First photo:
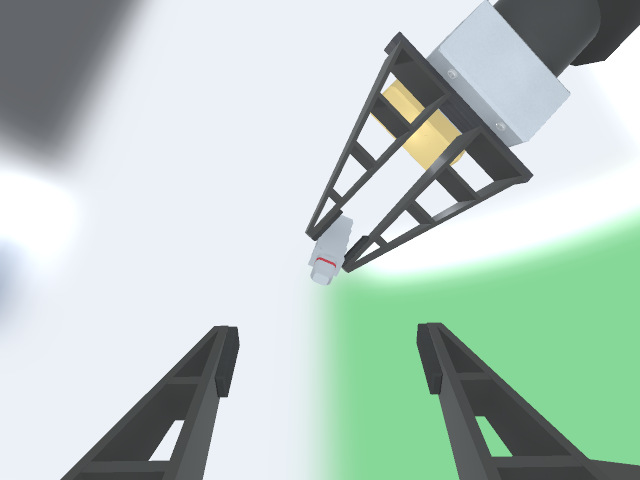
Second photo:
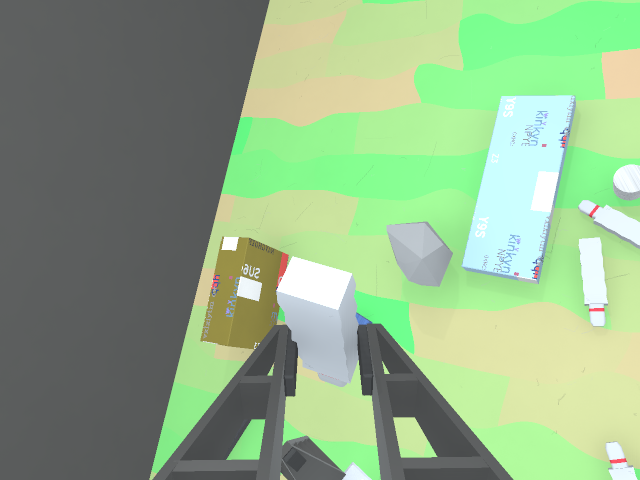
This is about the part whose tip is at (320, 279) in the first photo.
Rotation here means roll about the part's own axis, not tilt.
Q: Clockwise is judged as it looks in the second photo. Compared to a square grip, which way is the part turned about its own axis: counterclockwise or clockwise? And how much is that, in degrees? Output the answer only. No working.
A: clockwise, 21.5°
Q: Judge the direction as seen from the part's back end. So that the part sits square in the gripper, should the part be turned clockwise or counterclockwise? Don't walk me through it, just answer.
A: counterclockwise
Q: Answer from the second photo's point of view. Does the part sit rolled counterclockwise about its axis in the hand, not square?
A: no
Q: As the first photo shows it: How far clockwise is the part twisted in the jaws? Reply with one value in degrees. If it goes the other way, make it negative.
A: -21.5
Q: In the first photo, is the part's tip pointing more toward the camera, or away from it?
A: toward
